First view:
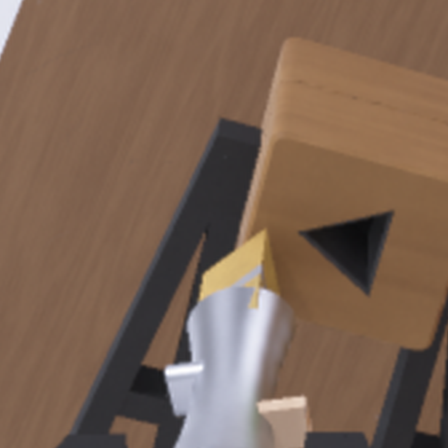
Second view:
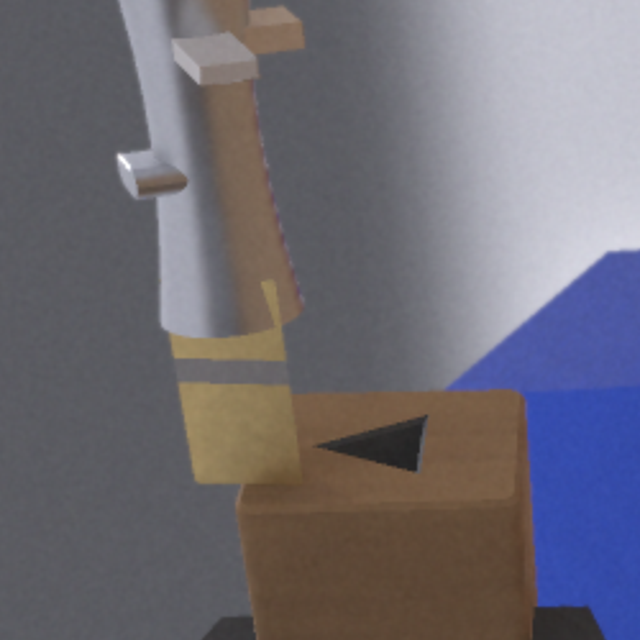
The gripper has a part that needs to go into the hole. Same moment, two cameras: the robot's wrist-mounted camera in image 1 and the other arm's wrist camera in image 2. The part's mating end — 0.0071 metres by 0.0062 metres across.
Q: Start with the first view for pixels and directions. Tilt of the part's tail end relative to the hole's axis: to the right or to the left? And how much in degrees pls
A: 0°

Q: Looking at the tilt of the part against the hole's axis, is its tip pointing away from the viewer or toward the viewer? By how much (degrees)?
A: 0°

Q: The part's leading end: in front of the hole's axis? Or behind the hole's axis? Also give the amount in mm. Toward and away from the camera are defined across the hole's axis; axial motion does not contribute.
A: Behind, 2.7 mm

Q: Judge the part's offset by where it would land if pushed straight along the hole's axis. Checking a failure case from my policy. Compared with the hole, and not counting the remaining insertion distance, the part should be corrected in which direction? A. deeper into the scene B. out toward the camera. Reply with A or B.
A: B

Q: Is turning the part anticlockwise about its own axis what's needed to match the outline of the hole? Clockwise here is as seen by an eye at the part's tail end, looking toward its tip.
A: No

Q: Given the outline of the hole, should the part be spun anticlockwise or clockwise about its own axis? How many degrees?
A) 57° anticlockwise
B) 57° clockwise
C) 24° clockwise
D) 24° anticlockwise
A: C
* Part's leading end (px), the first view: (250, 266)
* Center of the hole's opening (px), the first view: (353, 246)
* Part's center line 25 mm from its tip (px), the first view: (231, 409)
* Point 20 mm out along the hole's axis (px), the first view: (349, 356)
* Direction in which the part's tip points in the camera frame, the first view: [-0.09, -0.54, 0.84]
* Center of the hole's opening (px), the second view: (387, 444)
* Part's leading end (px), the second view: (257, 470)
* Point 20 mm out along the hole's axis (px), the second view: (356, 160)
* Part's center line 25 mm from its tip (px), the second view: (200, 96)
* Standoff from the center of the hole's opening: 0.4 mm
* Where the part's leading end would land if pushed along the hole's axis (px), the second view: (257, 475)
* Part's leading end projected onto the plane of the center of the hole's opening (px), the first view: (250, 264)
